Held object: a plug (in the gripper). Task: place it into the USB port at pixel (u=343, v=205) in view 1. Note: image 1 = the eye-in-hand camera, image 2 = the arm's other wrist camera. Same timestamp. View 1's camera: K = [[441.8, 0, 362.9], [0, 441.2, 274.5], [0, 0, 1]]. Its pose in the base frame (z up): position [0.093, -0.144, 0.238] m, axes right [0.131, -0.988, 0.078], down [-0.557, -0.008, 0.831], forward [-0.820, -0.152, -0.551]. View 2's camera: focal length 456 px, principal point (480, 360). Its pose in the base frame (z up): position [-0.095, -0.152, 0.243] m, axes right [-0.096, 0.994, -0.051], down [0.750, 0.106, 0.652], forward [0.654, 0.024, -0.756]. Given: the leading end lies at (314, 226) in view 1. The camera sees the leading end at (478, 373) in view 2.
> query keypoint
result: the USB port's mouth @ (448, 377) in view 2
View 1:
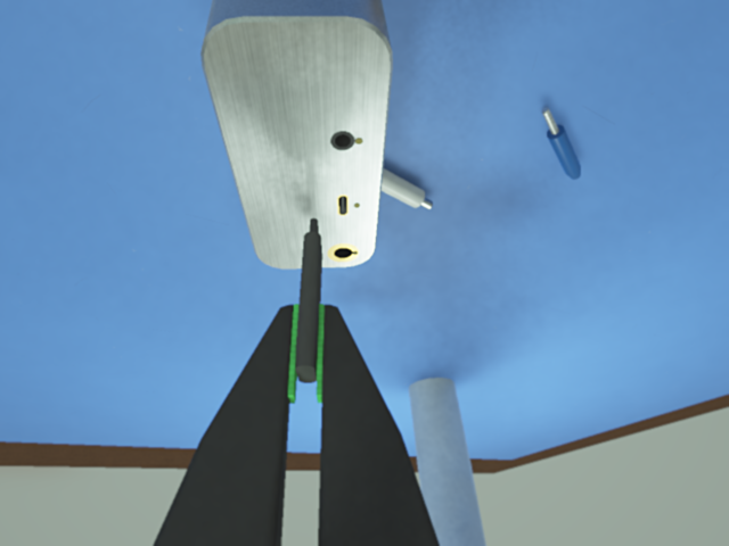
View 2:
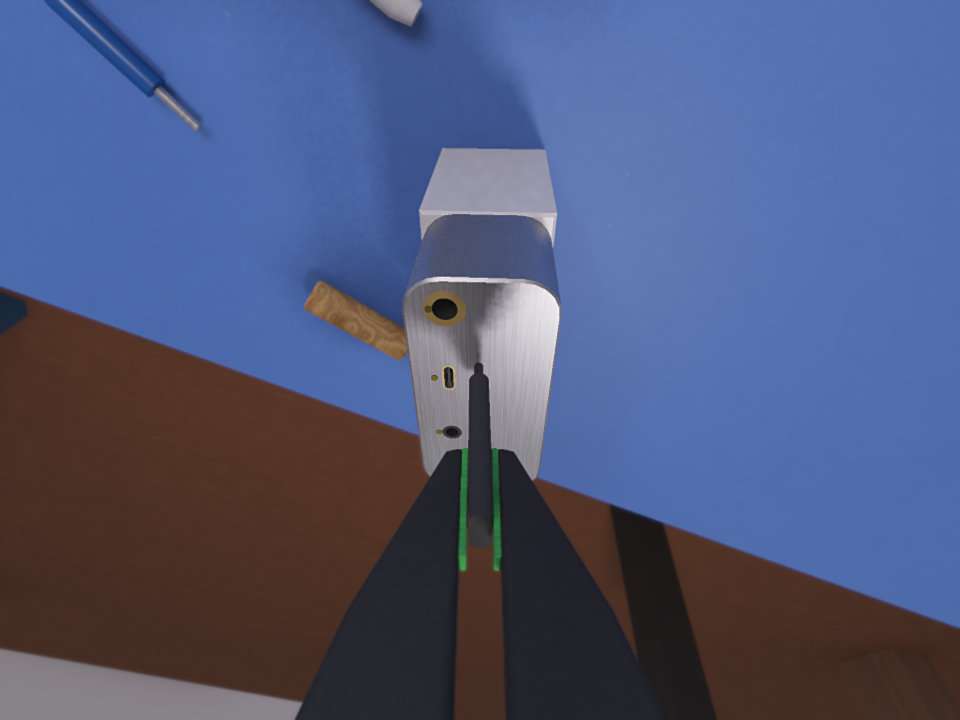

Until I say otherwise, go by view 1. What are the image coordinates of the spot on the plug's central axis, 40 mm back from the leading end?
(307, 349)

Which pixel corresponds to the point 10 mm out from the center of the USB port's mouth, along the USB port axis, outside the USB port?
(344, 231)

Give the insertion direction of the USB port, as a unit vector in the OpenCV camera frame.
[-0.08, -0.83, 0.55]

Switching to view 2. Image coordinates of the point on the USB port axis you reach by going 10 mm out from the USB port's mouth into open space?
(445, 403)

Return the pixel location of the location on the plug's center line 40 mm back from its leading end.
(480, 502)

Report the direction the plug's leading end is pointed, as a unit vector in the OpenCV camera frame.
[-0.01, -0.64, 0.77]

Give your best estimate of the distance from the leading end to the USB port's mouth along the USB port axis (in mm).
3 mm

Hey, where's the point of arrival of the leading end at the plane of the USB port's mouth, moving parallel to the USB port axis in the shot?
(479, 365)

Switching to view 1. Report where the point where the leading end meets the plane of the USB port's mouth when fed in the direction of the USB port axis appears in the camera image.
(314, 217)

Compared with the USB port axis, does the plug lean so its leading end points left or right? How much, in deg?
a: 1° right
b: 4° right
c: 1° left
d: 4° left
b

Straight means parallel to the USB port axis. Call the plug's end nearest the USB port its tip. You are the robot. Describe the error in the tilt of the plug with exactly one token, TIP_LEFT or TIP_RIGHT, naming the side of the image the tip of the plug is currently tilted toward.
TIP_RIGHT

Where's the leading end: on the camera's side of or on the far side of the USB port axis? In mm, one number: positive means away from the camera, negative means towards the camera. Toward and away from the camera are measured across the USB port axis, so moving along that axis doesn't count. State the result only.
5

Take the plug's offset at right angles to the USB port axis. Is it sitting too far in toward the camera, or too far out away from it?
Too far out away from it

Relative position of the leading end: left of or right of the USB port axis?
left

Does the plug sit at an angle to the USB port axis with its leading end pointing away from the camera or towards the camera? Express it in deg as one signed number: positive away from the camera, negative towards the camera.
-1

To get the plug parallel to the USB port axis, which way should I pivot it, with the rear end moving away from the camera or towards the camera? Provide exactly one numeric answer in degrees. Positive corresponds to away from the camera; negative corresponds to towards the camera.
-1
